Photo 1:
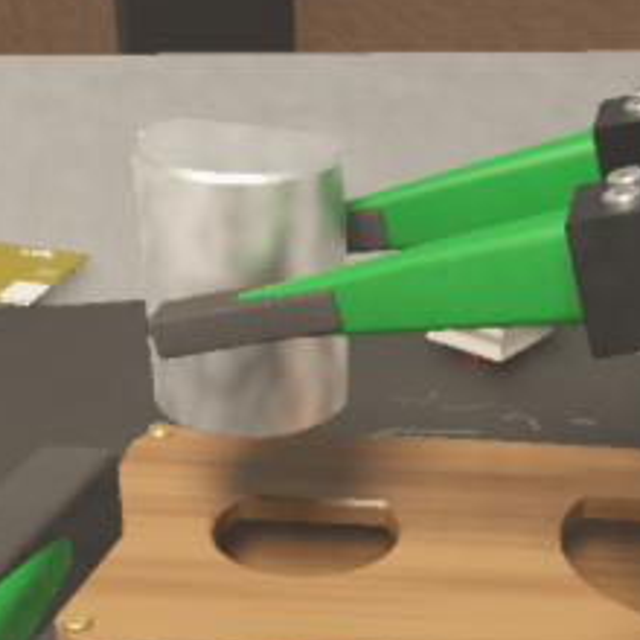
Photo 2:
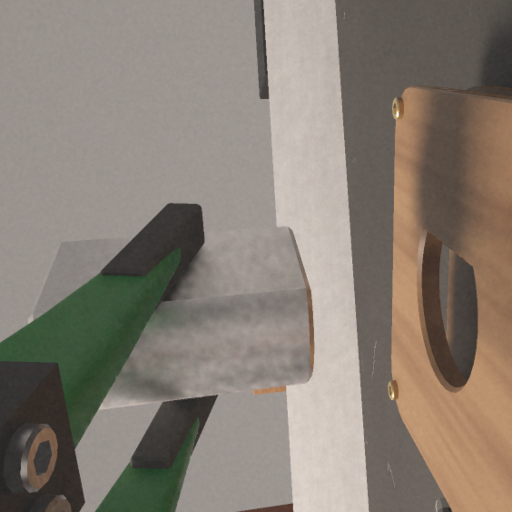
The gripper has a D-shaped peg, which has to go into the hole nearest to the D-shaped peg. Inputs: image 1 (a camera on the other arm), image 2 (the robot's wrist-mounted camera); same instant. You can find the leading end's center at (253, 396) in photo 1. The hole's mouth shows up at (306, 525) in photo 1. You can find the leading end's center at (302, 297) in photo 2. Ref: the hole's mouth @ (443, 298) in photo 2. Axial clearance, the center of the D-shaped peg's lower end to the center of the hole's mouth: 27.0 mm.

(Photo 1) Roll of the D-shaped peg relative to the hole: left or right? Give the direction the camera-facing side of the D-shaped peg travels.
left
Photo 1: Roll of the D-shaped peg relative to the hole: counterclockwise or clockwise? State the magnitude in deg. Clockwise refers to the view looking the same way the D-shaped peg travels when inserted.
10° clockwise
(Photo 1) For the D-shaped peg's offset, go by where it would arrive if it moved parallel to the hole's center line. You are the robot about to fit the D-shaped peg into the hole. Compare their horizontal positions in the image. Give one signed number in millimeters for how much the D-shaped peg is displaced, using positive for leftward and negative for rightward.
+9 mm
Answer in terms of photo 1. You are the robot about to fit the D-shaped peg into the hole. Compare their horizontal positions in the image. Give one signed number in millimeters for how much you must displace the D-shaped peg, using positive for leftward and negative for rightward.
-9 mm
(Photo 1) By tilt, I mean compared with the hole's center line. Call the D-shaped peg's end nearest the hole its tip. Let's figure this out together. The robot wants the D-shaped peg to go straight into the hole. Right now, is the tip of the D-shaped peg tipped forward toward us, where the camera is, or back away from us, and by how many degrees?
Back away from us, 2 degrees.
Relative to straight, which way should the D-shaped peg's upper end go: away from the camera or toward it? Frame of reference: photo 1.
Its upper end should go away from the camera.
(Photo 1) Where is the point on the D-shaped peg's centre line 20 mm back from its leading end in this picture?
(247, 292)
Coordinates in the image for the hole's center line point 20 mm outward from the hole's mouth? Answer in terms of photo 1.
(304, 432)
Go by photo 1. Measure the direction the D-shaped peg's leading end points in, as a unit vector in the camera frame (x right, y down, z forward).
[-0.07, 0.82, 0.57]
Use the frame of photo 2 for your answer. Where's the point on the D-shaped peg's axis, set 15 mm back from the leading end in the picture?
(225, 304)
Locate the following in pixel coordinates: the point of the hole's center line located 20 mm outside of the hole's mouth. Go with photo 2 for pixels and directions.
(345, 306)
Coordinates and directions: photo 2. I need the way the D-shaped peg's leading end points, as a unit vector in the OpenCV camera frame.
[0.96, -0.08, 0.26]
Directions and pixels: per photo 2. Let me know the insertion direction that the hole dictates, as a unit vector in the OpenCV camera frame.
[0.96, -0.05, 0.27]
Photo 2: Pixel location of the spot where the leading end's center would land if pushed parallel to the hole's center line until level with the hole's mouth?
(429, 288)
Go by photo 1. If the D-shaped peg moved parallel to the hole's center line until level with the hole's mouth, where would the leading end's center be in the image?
(258, 525)
